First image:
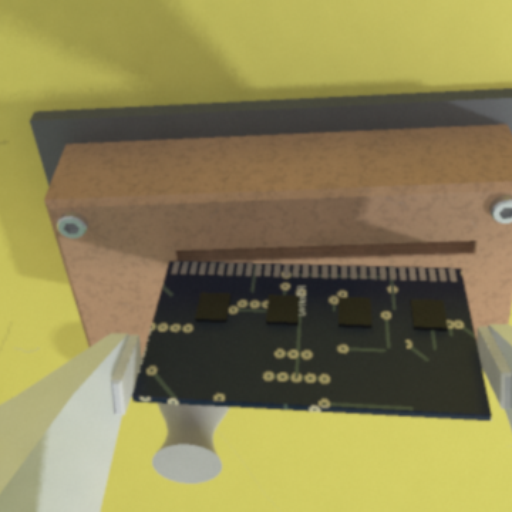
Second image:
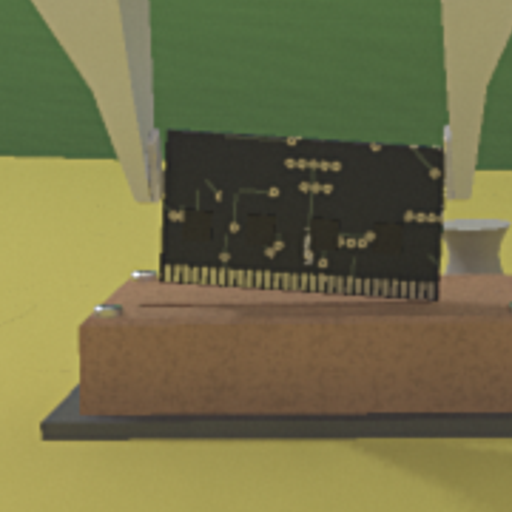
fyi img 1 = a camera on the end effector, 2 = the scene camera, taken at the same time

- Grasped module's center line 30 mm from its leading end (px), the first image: (306, 388)
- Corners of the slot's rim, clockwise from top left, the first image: (175, 251), (476, 241), (474, 254), (178, 263)
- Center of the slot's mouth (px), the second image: (285, 304)
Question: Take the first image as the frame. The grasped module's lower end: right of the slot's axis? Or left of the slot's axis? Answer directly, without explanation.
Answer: Left
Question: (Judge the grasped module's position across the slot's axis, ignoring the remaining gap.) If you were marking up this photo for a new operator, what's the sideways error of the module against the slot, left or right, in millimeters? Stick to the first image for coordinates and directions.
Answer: Left, 2.9 mm
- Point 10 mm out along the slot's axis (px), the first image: (326, 288)
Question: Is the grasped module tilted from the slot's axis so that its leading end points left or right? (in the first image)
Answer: Right
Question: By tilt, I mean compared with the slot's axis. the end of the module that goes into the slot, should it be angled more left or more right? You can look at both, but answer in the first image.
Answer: left
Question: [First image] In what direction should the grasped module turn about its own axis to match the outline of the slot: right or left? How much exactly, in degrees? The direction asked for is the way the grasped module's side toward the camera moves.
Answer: 0°
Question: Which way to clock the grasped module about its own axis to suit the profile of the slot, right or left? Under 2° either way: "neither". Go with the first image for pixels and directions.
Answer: neither
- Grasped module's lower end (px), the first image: (311, 266)
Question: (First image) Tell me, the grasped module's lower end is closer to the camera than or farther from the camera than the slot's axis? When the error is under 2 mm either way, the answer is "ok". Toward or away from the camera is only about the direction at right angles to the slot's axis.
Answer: ok
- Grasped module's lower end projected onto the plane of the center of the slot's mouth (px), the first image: (310, 257)
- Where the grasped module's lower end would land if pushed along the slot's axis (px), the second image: (298, 302)
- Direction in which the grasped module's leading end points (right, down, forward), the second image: [-0.06, 1.00, 0.08]
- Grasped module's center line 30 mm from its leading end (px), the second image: (306, 156)
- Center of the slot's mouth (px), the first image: (323, 252)
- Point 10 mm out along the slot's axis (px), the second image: (284, 258)
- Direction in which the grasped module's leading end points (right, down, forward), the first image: [0.12, -0.51, 0.85]
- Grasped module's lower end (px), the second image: (298, 291)
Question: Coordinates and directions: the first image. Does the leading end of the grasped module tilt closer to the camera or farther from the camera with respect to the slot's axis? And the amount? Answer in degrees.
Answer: Farther, 2°
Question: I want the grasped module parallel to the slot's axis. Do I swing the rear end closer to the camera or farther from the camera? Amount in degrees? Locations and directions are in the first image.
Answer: Farther, 2°
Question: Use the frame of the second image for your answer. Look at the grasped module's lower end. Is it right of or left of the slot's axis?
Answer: Right
